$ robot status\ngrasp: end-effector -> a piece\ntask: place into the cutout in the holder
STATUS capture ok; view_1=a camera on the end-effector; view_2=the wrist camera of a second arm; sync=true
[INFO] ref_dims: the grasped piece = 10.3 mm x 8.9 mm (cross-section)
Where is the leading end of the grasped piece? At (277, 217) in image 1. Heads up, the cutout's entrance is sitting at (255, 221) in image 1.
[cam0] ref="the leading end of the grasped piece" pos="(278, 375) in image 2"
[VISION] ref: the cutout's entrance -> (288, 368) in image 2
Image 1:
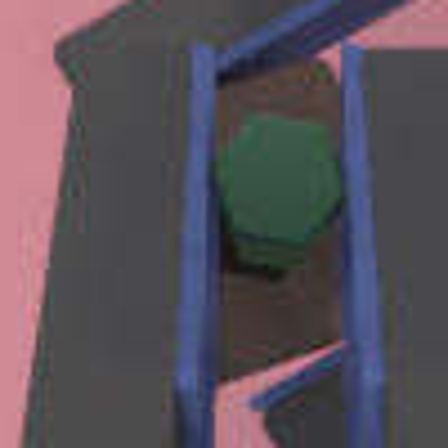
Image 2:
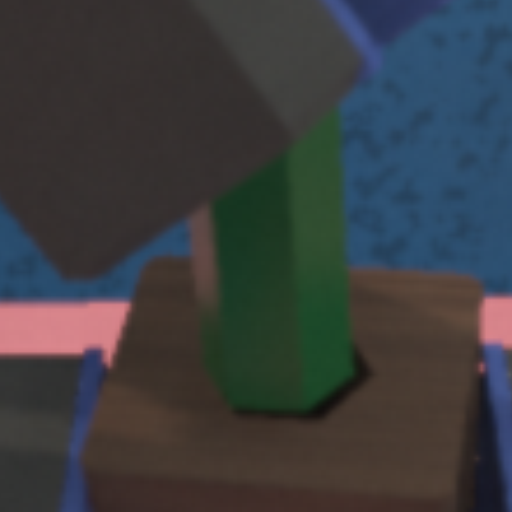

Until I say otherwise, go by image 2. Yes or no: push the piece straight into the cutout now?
No. Tilt the piece's rear end 5.9° toward the camera, pivoting on its tip. Shift the piece 0.8 mm right and 1.7 mm away from the camera. Then slide it straight in.
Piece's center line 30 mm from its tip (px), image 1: (278, 190)
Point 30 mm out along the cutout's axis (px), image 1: (284, 169)
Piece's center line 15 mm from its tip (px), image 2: (263, 181)
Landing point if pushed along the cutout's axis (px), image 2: (278, 385)
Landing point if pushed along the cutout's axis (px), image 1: (276, 218)
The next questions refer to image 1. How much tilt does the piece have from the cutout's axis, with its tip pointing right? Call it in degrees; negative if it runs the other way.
4.6
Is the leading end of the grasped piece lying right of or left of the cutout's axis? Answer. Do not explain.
Right
